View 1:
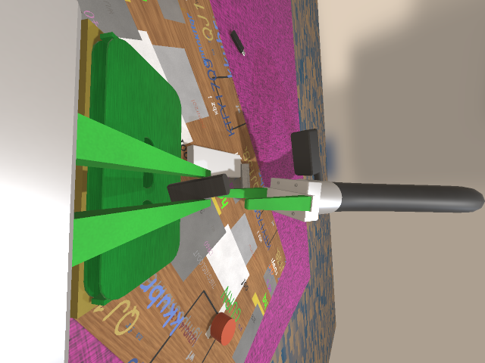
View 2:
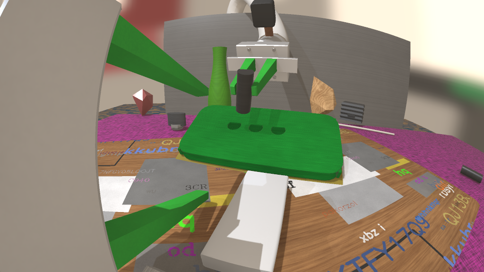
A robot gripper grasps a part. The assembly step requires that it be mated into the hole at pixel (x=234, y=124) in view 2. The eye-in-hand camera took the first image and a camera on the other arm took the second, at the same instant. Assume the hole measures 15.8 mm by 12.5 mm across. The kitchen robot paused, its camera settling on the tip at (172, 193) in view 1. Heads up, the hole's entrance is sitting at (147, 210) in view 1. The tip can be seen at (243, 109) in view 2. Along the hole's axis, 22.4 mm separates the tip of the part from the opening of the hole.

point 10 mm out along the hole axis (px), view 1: (158, 210)
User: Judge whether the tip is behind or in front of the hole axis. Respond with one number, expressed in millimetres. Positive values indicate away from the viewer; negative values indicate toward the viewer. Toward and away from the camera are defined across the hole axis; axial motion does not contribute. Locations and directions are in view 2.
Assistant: -4
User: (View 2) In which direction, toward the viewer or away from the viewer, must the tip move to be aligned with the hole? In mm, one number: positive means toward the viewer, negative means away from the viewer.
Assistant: -4
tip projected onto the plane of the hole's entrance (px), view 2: (245, 125)
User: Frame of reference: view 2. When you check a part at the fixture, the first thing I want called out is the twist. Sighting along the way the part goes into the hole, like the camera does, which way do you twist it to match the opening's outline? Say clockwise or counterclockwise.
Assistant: clockwise
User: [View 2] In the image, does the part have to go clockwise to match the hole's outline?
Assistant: Yes.
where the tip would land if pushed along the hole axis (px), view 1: (146, 193)
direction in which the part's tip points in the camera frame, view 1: [-0.96, 0.17, 0.22]
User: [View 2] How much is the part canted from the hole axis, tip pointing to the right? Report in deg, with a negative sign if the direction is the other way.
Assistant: -10
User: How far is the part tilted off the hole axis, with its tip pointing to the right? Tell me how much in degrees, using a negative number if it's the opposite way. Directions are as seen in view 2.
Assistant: -10
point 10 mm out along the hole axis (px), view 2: (232, 118)
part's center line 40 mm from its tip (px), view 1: (221, 184)
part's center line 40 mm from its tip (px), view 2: (245, 75)
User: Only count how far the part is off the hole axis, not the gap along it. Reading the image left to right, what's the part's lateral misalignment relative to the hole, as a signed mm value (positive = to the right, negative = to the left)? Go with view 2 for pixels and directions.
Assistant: +12 mm
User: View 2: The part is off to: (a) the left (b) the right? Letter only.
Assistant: b
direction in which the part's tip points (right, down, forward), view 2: [-0.05, 0.71, 0.70]
